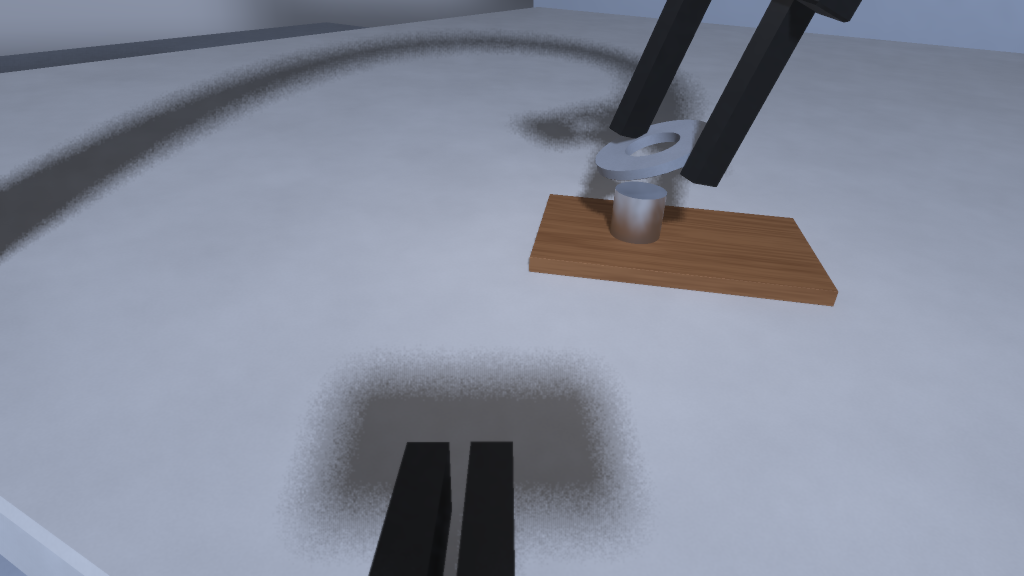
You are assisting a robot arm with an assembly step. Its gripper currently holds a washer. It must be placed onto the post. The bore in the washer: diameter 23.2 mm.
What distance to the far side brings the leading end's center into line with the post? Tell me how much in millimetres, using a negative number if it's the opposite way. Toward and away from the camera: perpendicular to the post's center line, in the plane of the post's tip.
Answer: -3.5
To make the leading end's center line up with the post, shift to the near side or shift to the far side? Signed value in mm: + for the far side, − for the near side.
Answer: -3.5
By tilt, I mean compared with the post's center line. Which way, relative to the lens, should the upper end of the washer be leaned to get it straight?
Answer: Away from the lens
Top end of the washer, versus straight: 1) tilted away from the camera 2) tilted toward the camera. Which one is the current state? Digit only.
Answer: 2
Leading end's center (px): [654, 153]
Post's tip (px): [641, 190]
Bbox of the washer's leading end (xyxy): [598, 129, 714, 180]
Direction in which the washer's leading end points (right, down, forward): [0.32, 0.82, 0.48]
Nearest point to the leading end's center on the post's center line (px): [646, 155]
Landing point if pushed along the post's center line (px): [648, 188]
